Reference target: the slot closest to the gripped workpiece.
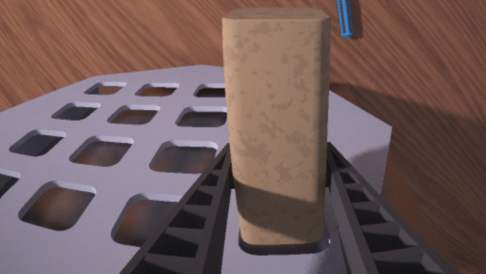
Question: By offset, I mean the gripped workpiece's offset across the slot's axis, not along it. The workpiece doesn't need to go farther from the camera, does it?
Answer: No, it doesn't.

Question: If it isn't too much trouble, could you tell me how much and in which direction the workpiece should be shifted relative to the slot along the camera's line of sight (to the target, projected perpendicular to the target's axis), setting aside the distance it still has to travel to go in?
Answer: 0.9 mm toward the camera

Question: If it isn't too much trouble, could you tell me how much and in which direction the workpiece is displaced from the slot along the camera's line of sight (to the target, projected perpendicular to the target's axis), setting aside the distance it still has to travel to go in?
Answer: 0.9 mm away from the camera
